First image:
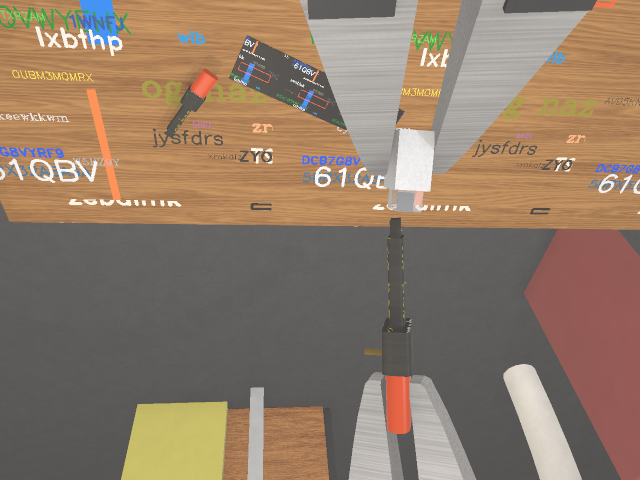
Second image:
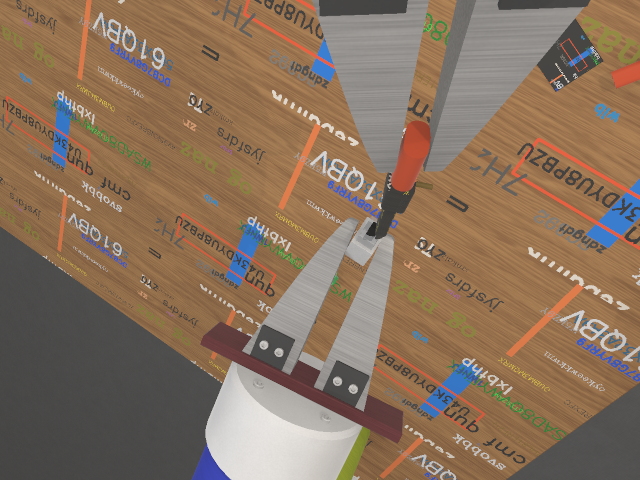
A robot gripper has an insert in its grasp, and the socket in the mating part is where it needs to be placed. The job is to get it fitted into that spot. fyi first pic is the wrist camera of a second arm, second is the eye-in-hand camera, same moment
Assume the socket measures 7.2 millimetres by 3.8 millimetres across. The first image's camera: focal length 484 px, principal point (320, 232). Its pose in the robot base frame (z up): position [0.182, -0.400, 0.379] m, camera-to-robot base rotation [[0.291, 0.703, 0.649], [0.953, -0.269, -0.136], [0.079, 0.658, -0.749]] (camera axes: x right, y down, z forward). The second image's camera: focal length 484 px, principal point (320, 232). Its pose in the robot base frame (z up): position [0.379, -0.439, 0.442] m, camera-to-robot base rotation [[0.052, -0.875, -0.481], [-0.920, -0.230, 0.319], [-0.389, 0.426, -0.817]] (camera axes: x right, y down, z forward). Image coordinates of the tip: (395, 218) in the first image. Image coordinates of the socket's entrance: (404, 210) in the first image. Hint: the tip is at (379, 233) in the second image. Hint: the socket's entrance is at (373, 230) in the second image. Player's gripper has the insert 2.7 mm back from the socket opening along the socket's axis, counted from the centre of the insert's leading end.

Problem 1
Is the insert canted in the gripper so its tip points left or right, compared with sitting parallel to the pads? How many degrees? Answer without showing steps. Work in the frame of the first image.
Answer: Right, 5.2°
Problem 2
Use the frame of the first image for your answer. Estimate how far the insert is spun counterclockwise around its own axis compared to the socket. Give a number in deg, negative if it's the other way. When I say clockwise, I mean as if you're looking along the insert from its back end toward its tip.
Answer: 20.2
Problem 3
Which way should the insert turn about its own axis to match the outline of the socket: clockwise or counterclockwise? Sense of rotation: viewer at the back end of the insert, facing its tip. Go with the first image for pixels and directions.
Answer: Clockwise
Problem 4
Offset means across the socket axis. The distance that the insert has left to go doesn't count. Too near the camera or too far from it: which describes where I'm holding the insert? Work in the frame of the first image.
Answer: Too near the camera.
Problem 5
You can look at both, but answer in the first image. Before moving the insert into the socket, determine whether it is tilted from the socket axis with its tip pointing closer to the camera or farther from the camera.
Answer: Closer
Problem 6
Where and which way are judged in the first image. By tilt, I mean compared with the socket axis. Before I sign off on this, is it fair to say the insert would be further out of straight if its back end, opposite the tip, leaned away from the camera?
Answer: Yes
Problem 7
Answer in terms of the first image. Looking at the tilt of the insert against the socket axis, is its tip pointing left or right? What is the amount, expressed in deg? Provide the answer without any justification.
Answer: Left, 6.0°
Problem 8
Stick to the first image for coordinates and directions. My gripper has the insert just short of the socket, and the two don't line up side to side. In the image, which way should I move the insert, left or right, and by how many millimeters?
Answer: Right, 2.4 mm
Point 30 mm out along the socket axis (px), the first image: (395, 304)
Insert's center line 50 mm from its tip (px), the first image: (398, 373)
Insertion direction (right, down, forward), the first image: [0.06, -0.99, -0.13]
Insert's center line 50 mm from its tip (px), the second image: (405, 170)
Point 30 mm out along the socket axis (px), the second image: (393, 200)
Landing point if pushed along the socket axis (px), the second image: (377, 235)
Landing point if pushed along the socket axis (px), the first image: (396, 210)
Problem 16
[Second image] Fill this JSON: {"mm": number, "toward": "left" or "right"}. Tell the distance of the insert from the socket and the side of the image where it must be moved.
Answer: {"mm": 1.8, "toward": "left"}
